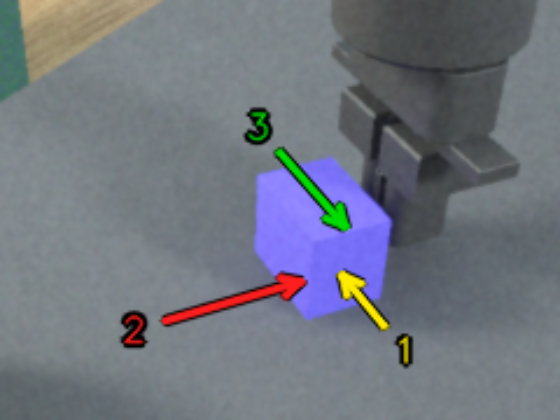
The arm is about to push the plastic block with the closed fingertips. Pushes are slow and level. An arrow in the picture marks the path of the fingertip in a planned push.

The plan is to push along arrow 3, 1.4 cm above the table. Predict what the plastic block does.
It slides, and turns clockwise by about 30° (seen from above).
